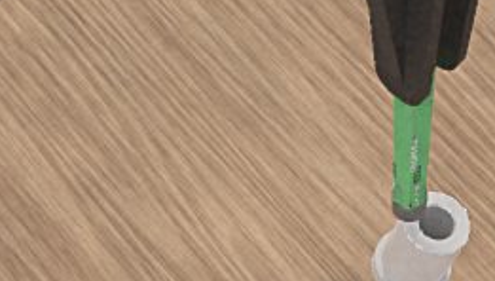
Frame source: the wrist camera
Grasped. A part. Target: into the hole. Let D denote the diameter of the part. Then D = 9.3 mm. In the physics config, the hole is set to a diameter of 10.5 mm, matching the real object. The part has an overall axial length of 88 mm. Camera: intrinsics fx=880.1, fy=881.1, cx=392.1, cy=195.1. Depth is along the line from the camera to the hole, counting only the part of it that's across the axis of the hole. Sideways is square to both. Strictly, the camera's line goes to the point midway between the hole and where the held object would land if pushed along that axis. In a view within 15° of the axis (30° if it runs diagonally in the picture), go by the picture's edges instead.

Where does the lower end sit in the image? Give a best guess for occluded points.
(409, 207)

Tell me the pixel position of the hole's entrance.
(436, 221)

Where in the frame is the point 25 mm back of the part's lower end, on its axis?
(410, 164)

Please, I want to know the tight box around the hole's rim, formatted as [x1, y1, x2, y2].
[418, 205, 455, 239]

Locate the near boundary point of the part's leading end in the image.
(403, 219)

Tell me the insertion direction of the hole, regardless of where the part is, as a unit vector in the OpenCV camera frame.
[-0.23, 0.48, 0.85]

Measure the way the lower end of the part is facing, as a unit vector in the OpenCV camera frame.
[0.00, 0.42, 0.91]

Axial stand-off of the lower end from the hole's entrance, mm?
7.5 mm

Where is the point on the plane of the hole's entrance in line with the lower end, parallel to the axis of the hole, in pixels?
(402, 220)

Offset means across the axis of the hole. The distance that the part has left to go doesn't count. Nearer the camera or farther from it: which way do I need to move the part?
Farther from it.

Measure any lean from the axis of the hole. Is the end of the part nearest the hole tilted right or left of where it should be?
right

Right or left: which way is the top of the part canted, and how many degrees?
Left, 10 degrees

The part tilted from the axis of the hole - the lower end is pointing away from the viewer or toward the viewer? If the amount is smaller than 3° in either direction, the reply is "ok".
away

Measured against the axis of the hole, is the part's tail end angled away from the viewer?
no
